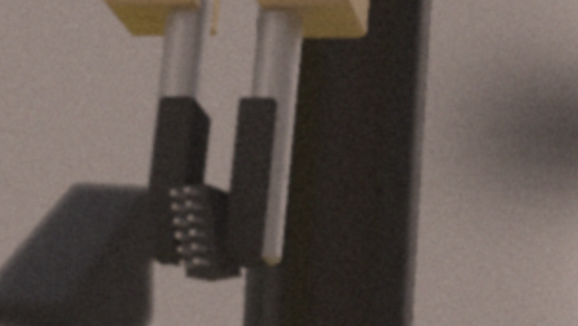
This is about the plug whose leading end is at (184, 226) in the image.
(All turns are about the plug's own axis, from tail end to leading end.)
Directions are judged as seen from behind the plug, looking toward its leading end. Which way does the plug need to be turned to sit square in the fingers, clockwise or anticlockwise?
Anticlockwise

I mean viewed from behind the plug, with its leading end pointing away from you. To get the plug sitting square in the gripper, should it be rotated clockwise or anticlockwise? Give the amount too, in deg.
Anticlockwise, 11°
